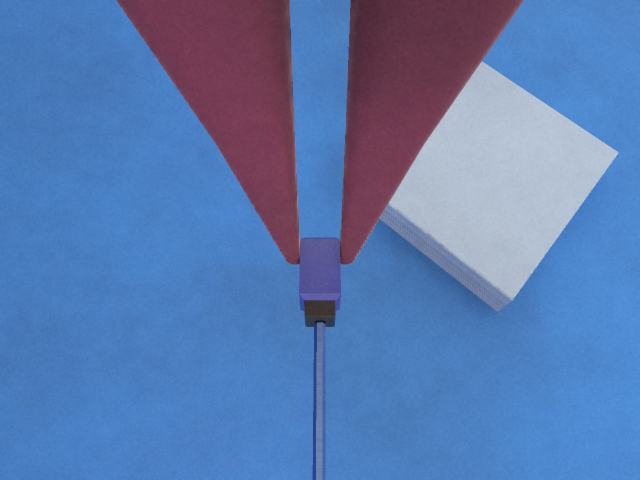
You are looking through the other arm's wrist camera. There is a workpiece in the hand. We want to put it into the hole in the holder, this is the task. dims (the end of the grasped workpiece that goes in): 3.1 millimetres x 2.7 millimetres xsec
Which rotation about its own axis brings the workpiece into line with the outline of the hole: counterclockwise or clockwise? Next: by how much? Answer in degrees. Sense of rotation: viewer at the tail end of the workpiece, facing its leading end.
Can't tell exactly from this view: probably between 35° clockwise and 5° counterclockwise. I'd look again from closer, or from another side.
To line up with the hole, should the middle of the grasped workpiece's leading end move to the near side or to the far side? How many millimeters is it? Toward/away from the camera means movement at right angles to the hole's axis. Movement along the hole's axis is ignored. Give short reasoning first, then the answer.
Leading end at [319, 323], hole at [320, 322]
Gap along the axis ≈ 0.3 mm
Pushed straight in, it lands at [319, 322]
Its miss has a component of 0.1 px to the near side
Scale that way ≈ 1.37 px/mm
Offset = 0.1 / 1.37 = 0.1 mm
Answer: 0.1 mm to the far side
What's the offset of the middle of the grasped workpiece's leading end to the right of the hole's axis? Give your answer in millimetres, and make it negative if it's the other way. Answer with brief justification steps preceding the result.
Leading end at [319, 323], hole at [320, 322]
Gap along the axis ≈ 0.3 mm
Pushed straight in, it lands at [319, 322]
Its miss has a component of 0.2 px left
Scale that way ≈ 3.74 px/mm
Offset = 0.2 / 3.74 = 0.1 mm
Answer: -0.1
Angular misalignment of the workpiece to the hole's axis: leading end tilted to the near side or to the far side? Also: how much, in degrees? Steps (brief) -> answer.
Leading end at [319, 323]
30 mm back along its center line: [319, 444]
If it were straight, that would be at [319, 443]
The difference has a component of 2.7 px to the far side
At about 0.66 px/mm, that's 2.7 / 0.66 = 4.1 mm
Its tail end leans asin(4.1 / 30) = 8° that way, so its leading end points to the near side
Answer: 8° to the near side
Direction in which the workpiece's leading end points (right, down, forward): [0.00, -0.92, 0.39]
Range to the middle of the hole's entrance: 13.7 cm
